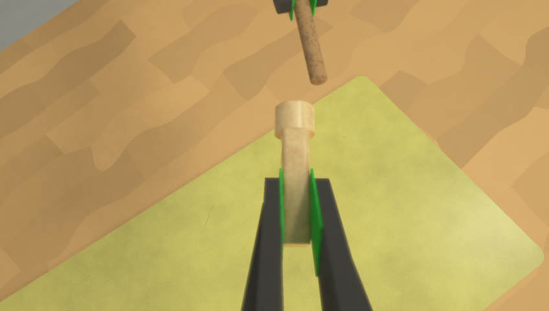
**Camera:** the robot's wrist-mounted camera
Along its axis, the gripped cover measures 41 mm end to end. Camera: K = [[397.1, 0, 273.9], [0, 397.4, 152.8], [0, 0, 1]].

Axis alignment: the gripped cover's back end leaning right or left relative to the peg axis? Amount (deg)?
left, 10°

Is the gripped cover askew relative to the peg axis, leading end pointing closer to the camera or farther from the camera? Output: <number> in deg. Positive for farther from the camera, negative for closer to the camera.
2

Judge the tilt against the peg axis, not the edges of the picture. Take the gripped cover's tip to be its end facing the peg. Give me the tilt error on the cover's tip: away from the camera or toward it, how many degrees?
Away from the camera, 2°

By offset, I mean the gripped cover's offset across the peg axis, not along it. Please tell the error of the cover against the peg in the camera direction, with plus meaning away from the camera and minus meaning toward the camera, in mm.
+4 mm

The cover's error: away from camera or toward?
Away from the camera.

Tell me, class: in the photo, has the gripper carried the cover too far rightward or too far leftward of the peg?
It has carried it too far leftward.

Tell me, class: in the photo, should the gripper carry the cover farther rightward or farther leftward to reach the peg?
It should carry it farther rightward.
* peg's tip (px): [319, 82]
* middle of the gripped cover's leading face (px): [294, 108]
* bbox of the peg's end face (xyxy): [313, 78, 325, 85]
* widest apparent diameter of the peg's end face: 13 px
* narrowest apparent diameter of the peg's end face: 6 px
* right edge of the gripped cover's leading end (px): [314, 107]
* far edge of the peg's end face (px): [319, 85]
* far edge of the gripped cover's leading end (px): [296, 116]
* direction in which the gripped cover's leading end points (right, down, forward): [0.01, -0.95, 0.32]
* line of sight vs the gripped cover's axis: 65°
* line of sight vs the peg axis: 63°
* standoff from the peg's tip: 4 mm
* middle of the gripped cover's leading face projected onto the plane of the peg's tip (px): [291, 95]
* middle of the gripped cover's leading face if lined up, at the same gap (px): [322, 95]
